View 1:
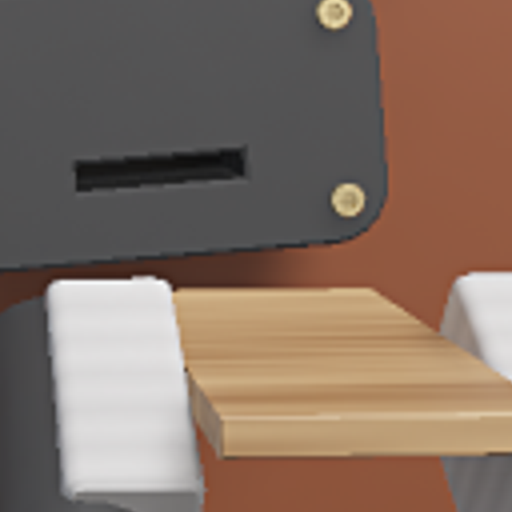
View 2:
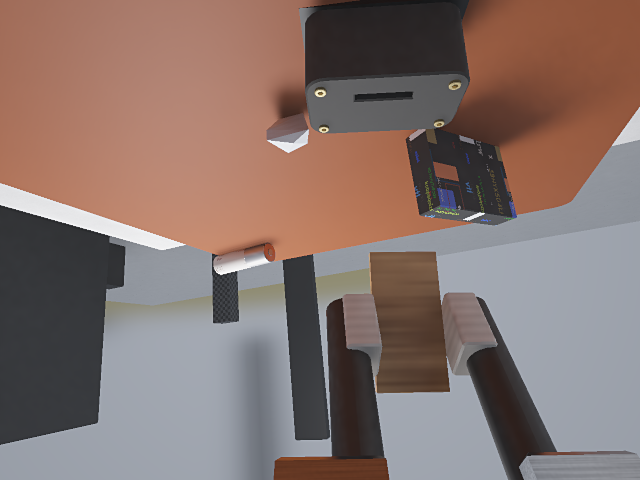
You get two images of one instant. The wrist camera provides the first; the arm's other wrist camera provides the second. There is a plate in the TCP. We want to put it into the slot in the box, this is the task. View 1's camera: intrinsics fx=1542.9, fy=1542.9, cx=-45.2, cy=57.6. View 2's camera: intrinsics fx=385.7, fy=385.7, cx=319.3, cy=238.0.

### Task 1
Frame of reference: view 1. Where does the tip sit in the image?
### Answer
(251, 304)

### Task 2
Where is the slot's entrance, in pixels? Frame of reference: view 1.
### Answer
(160, 172)

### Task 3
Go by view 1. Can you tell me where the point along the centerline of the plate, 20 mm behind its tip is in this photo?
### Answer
(309, 359)

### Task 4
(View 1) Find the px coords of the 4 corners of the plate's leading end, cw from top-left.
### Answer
(133, 291), (369, 288), (369, 317), (133, 321)

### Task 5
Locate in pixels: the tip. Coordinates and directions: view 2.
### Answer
(401, 252)

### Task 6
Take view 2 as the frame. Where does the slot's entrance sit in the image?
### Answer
(383, 96)

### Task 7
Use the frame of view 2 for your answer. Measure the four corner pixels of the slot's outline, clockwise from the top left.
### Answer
(355, 95), (413, 92), (412, 98), (354, 101)

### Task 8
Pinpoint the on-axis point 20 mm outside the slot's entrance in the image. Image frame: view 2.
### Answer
(387, 146)

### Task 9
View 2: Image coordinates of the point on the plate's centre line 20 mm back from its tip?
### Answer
(407, 320)

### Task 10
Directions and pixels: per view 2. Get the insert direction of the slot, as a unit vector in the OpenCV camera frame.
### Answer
[-0.01, -0.96, 0.28]

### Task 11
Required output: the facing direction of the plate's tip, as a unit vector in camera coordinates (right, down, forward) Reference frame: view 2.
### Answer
[-0.01, -0.96, 0.28]

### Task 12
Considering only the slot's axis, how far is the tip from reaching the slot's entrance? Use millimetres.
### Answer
58.6 mm

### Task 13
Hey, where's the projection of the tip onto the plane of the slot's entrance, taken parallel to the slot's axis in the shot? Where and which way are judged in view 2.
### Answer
(389, 88)

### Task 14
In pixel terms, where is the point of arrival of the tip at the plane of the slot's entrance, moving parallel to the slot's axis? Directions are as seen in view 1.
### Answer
(152, 210)

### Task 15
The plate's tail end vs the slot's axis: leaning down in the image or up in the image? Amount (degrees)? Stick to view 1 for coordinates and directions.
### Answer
0°

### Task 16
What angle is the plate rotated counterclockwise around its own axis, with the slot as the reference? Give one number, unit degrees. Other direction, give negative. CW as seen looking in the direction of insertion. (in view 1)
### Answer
-4

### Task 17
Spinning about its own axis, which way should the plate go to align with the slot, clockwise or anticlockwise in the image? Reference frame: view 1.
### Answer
It should go anticlockwise.

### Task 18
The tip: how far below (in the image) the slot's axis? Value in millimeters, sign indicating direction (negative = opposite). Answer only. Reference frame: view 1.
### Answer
4.7

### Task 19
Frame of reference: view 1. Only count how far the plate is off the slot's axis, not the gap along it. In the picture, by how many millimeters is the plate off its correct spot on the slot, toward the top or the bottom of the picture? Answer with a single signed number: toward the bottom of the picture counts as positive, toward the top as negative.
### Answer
+4.7 mm

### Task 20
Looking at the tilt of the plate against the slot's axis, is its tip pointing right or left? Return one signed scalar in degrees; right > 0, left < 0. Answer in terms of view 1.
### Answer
0

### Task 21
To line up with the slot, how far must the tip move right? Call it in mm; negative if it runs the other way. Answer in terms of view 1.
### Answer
1.0

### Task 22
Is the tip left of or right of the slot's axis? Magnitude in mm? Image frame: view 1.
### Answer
1.0 mm left

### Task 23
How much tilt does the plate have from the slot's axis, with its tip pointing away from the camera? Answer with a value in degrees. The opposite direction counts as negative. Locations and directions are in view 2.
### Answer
0
